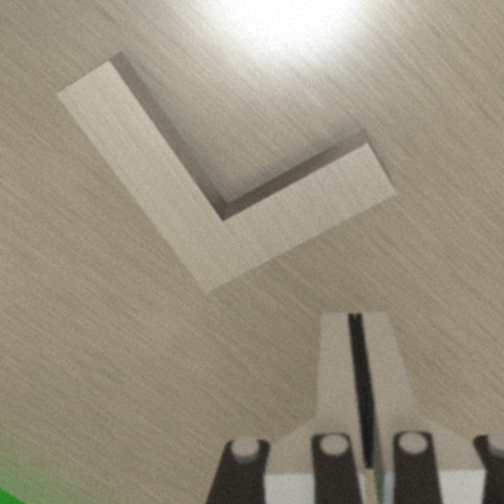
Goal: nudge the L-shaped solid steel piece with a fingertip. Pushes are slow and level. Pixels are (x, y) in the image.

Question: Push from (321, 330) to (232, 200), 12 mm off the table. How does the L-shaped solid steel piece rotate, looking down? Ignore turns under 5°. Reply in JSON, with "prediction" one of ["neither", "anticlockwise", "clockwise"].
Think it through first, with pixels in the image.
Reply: In the image, it goes mostly up.
The center of mass is at (223, 186).
The push's line passes through the center of mass.
Pushing up, through the center of mass, slides it with almost no turn.
Answer: {"prediction": "neither"}
